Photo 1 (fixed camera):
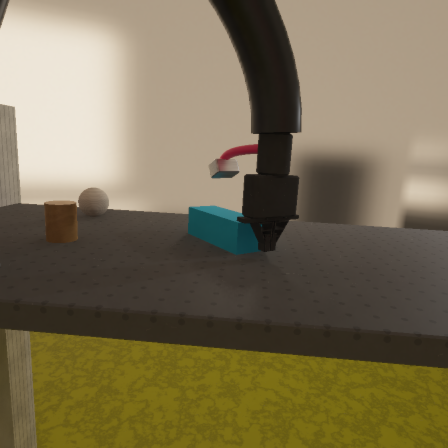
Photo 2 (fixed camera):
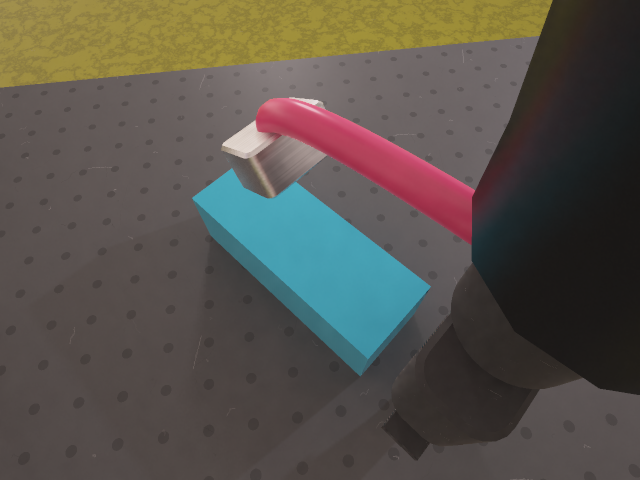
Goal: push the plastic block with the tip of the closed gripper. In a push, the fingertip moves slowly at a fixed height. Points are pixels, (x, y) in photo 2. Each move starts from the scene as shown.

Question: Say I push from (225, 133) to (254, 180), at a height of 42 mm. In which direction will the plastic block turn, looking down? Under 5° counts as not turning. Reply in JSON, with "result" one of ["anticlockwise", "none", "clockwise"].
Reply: {"result": "none"}

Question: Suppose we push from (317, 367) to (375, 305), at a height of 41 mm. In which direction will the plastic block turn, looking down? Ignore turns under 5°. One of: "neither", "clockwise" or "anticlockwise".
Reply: anticlockwise

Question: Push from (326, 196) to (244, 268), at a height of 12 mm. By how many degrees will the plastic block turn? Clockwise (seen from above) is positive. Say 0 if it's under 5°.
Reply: -51
